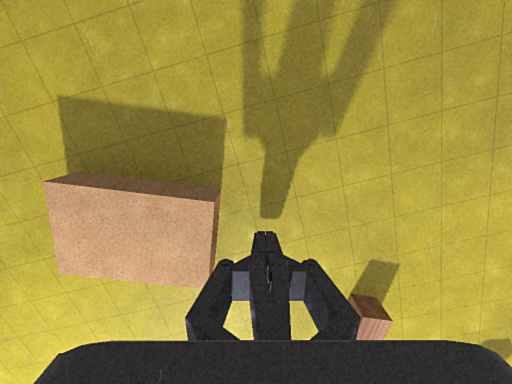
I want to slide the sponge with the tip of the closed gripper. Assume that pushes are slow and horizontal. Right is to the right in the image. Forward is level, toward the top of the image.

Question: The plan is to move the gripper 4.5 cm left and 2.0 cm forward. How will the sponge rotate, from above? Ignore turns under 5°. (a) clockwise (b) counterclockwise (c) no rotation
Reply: b
